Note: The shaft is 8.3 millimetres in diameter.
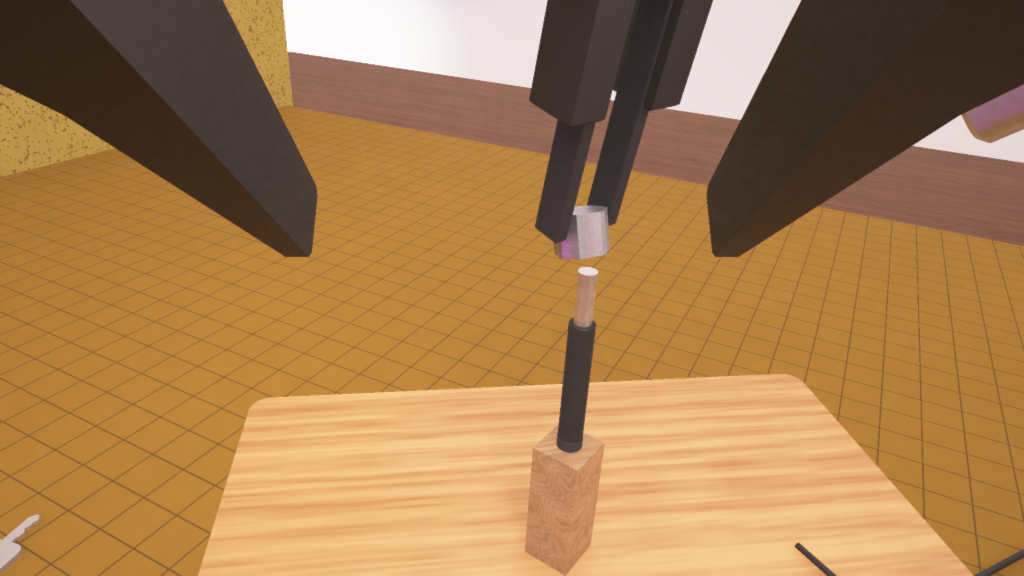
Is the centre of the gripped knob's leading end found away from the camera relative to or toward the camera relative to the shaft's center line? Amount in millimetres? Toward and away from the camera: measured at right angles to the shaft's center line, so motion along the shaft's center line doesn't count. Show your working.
Leading end at (582, 253), shaft at (588, 271)
Gap along the axis ≈ 13.2 mm
Pushed straight on, it lands at (579, 282)
Its miss has a component of 12.4 px toward the camera
Scale that way ≈ 1.06 px/mm
Offset = 12.4 / 1.06 = 11.7 mm
Answer: toward, 11.7 mm
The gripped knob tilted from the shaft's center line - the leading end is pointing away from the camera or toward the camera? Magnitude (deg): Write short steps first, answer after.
Leading end at (582, 253)
10 mm back along its center line: (580, 228)
If it were straight, that would be at (584, 230)
The difference has a component of 1.8 px away from the camera
At about 0.96 px/mm, that's 1.8 / 0.96 = 1.9 mm
Its tail end leans asin(1.9 / 10) = 11° that way, so its leading end points toward the camera
Answer: toward, 11°
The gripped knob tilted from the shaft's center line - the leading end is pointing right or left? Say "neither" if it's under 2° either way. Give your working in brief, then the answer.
Leading end at (582, 253)
10 mm back along its center line: (580, 228)
If it were straight, that would be at (584, 230)
The difference has a component of 4.4 px left
At about 2.55 px/mm, that's 4.4 / 2.55 = 1.7 mm
Its tail end leans asin(1.7 / 10) = 10° that way, so its leading end points right
Answer: right
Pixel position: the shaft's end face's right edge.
(597, 272)
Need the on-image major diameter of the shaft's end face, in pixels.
20 px
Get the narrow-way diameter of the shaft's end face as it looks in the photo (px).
8 px
